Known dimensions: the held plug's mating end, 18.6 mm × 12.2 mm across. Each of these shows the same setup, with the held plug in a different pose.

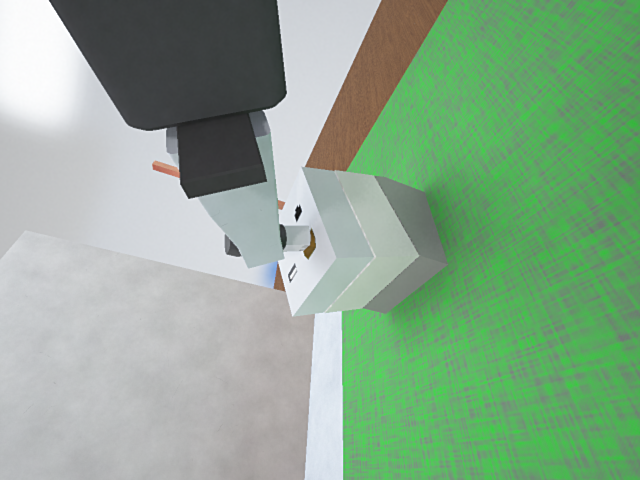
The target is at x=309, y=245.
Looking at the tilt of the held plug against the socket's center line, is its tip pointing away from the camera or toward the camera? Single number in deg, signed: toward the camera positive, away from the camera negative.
+2.0
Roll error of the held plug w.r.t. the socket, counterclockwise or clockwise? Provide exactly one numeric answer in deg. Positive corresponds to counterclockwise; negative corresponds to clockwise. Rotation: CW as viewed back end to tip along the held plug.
-16.1
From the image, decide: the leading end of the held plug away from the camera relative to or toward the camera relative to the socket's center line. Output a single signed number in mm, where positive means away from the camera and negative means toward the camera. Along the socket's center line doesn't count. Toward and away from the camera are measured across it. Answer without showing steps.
+1.9
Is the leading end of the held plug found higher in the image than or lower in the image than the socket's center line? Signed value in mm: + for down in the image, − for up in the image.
-4.1

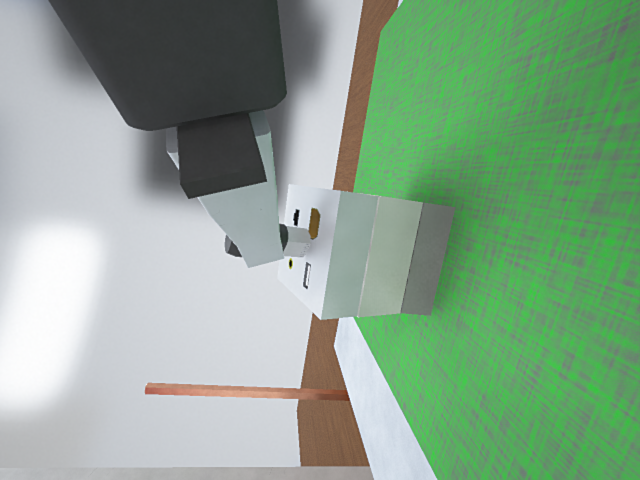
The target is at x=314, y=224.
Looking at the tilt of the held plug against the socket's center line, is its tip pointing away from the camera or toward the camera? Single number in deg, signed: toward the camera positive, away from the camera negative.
-1.7
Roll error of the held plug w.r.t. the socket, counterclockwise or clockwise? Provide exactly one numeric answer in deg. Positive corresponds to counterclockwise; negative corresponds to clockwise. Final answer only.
-30.0
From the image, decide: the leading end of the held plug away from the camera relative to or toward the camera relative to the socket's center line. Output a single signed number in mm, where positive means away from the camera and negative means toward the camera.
+8.7
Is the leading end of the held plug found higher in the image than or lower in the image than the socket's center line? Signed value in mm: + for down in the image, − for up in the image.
+14.1

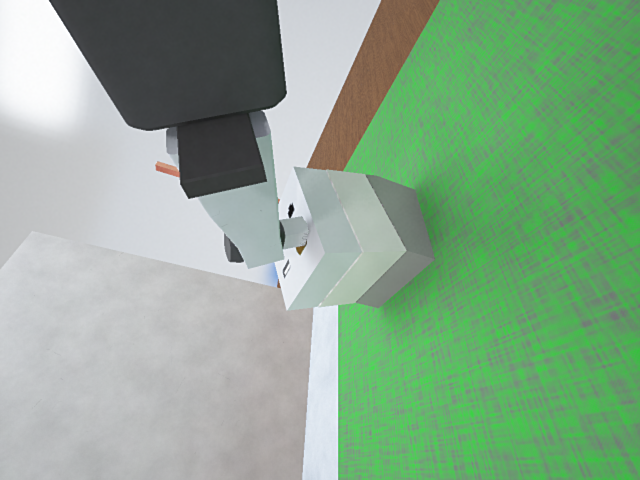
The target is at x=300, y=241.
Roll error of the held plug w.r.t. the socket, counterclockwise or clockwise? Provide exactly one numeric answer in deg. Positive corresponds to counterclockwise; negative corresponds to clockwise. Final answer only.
+6.8
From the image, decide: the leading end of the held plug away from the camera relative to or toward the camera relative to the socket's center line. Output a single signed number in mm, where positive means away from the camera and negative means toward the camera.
-7.8
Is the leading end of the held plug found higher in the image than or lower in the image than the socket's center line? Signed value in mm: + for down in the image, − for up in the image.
-6.8

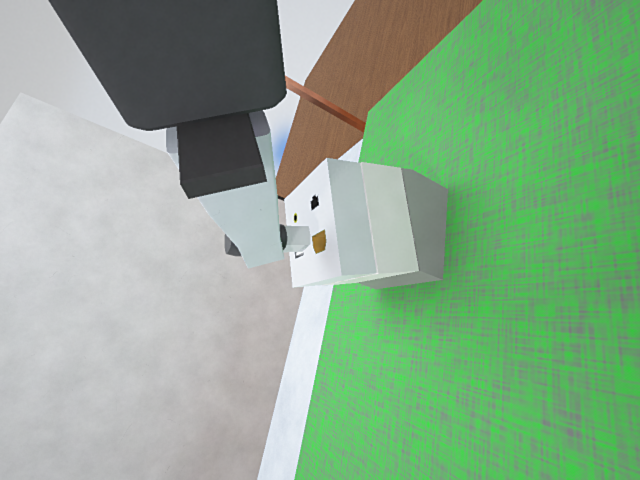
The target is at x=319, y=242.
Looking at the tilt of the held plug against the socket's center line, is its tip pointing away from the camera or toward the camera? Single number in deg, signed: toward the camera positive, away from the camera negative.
0.0
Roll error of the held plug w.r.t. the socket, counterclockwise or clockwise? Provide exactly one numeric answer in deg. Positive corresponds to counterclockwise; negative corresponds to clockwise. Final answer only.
+9.6
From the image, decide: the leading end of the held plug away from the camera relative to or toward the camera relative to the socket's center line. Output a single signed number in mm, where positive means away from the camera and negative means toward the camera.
-1.2
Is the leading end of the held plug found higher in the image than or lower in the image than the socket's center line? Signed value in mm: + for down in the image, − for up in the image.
-1.7

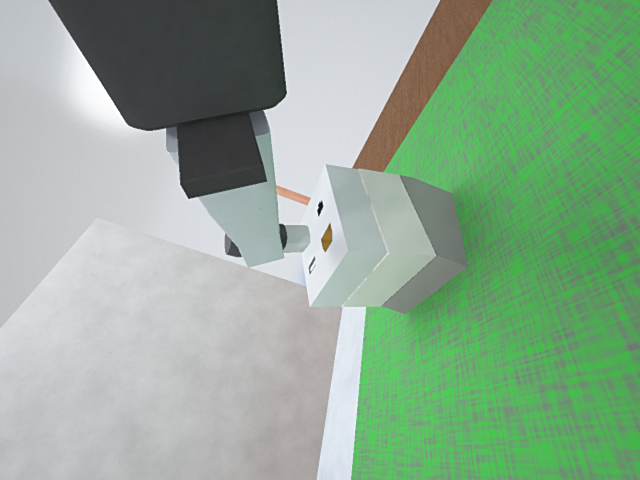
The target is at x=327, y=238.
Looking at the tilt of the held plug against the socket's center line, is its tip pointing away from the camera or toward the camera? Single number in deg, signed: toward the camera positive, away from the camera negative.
-7.9
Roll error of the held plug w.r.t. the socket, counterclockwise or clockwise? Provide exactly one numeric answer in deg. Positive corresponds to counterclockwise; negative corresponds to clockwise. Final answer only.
-7.4
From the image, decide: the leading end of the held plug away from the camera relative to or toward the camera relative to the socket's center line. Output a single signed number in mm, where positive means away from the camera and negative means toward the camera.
-2.3
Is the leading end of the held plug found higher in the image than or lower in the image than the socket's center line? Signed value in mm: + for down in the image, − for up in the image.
+1.8
